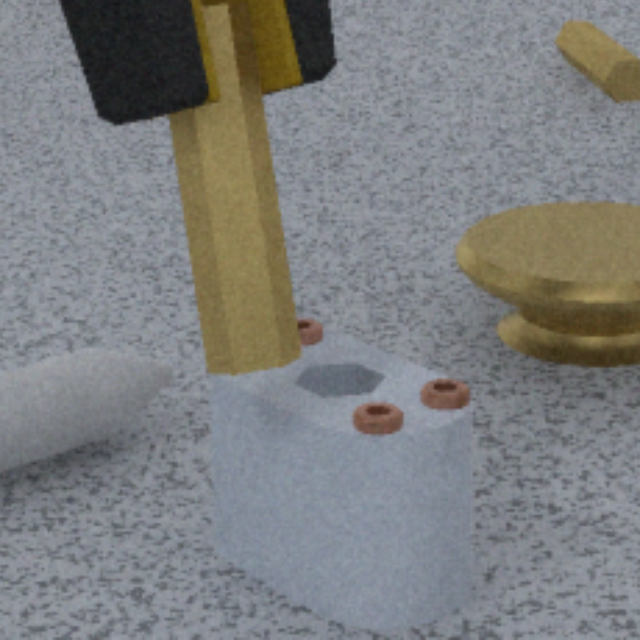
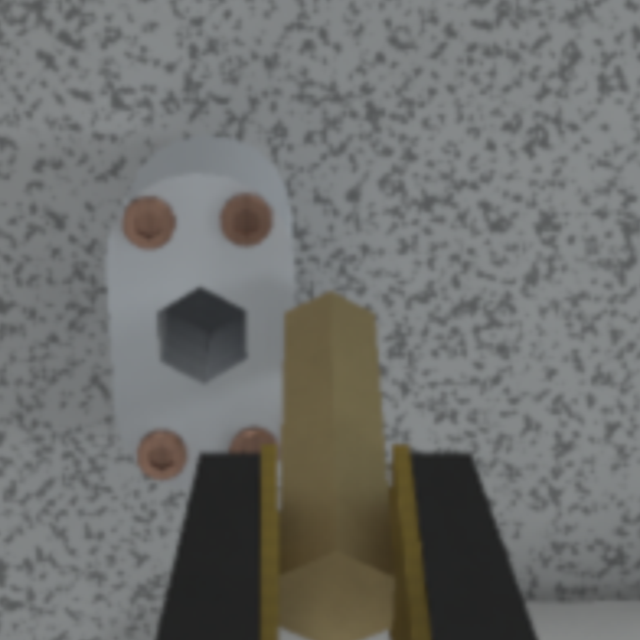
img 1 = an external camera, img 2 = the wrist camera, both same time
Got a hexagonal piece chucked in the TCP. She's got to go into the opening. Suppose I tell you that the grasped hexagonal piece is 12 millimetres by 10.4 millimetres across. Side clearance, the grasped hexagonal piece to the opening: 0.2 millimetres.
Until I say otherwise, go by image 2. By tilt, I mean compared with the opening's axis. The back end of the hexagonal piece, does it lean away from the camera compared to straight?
Yes
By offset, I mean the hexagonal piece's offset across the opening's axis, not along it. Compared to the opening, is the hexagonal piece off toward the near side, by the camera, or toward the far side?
Toward the near side, 2 mm.
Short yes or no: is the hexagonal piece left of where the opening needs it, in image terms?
No
